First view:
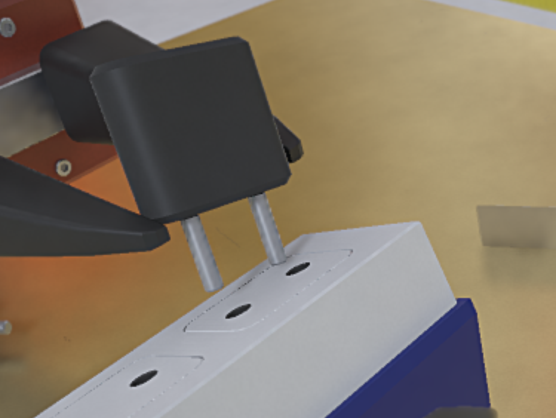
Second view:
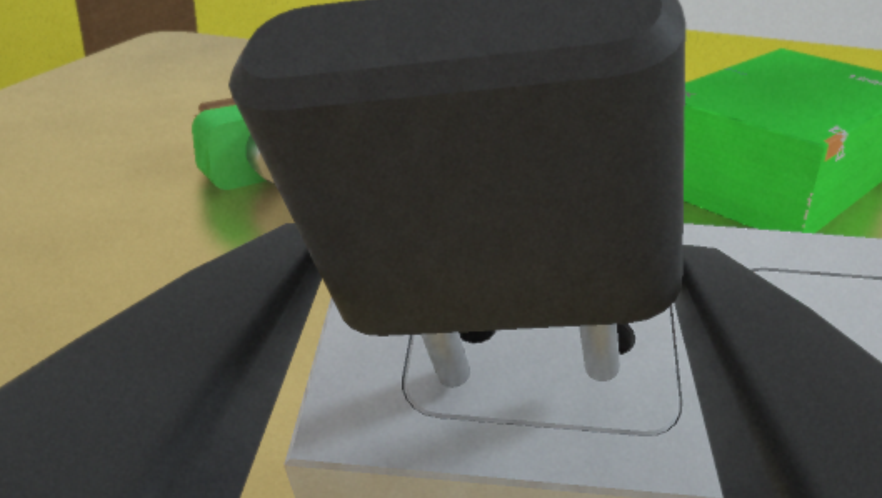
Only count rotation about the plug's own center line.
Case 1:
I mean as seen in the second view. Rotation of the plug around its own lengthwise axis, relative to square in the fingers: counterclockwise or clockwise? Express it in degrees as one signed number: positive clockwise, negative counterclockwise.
0
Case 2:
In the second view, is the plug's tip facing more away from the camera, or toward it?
Away
